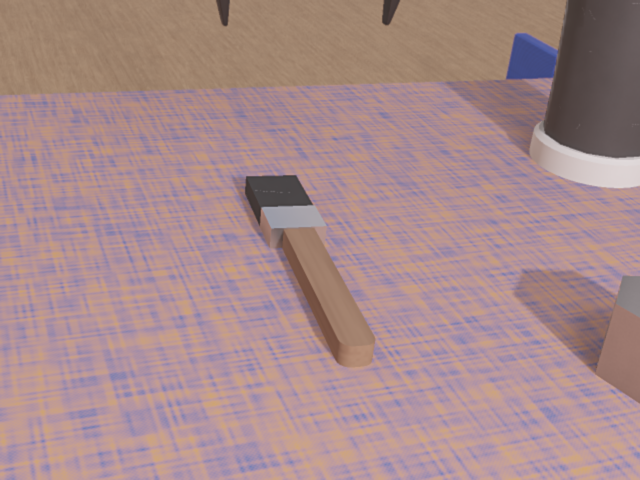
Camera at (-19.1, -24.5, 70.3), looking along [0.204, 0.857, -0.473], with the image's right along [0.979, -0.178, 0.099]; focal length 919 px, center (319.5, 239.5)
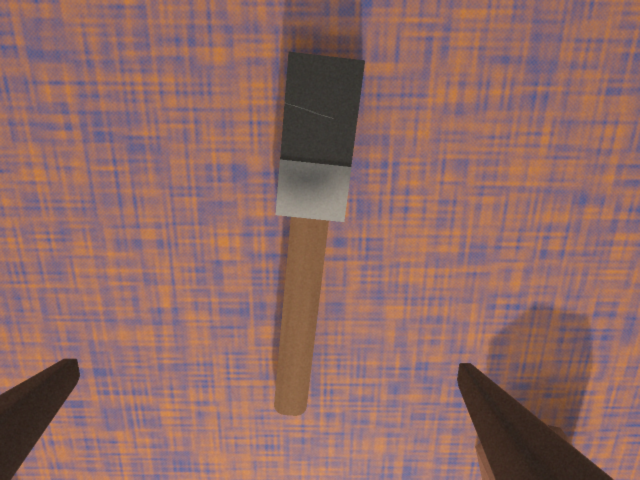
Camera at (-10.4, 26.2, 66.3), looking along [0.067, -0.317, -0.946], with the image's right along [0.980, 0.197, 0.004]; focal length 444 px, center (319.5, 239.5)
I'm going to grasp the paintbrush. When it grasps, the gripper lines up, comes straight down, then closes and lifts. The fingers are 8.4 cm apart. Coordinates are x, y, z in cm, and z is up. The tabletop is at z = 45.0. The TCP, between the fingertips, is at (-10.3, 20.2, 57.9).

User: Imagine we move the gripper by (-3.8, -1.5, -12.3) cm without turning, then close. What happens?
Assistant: A finger hits the paintbrush on the way in.

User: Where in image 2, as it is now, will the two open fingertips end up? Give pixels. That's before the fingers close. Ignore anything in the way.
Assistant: (127, 229) and (300, 232)

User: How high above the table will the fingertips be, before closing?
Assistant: 0.6 cm

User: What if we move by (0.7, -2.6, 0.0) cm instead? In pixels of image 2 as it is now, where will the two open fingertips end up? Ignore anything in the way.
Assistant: (105, 463) and (453, 466)

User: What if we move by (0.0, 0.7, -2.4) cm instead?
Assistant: (124, 293) and (439, 297)

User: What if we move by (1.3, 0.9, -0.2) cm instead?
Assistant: (142, 335) and (521, 340)
